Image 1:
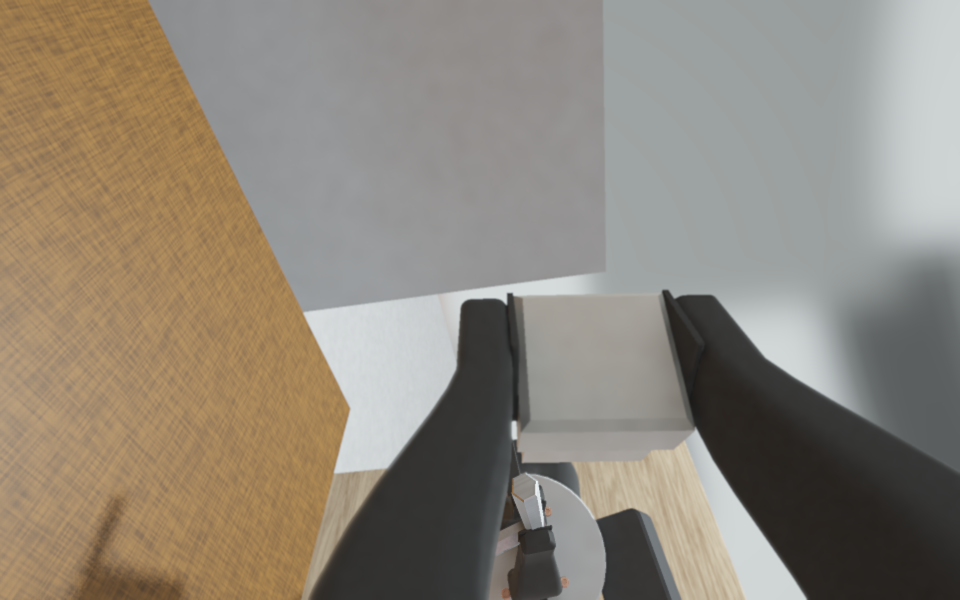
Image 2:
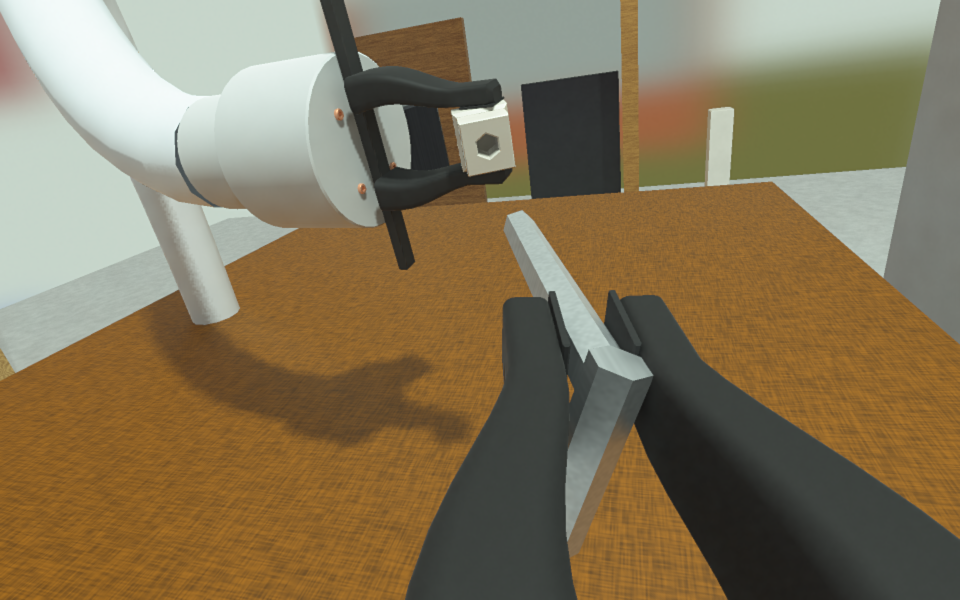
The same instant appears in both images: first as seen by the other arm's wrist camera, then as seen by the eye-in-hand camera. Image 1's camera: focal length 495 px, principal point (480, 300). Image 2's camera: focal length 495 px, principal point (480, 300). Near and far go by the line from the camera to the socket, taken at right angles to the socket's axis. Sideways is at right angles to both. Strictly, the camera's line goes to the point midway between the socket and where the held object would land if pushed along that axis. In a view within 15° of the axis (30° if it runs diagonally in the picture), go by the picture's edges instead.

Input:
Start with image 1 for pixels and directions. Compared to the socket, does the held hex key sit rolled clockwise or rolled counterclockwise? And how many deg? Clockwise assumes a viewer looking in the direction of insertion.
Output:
clockwise, 23°

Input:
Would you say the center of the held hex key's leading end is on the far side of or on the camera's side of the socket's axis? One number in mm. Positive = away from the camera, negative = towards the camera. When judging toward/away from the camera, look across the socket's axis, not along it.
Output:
-2

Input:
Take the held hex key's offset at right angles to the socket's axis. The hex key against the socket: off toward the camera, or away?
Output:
toward the camera

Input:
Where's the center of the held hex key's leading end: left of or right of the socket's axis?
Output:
left

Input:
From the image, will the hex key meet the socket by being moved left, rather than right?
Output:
No

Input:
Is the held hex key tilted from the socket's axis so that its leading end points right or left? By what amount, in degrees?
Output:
left, 6°

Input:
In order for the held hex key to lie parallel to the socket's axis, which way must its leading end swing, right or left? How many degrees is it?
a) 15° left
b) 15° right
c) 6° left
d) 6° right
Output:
d

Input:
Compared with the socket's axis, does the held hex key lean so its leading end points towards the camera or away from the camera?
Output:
towards

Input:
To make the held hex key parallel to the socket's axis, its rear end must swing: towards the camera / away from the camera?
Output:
towards
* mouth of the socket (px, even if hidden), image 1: (575, 409)
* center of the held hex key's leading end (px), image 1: (524, 486)
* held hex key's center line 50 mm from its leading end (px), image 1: (531, 513)
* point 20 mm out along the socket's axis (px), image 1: (561, 440)
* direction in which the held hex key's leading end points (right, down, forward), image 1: [-0.13, -0.52, -0.84]
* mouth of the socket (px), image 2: (487, 146)
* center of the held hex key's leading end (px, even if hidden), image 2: (518, 224)
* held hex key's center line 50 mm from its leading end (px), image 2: (558, 296)
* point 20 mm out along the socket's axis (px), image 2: (494, 160)
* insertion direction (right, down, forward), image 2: [-0.10, -0.51, 0.85]
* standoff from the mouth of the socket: 67 mm
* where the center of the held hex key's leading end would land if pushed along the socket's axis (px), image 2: (489, 160)
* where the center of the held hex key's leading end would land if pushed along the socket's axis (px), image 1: (545, 410)
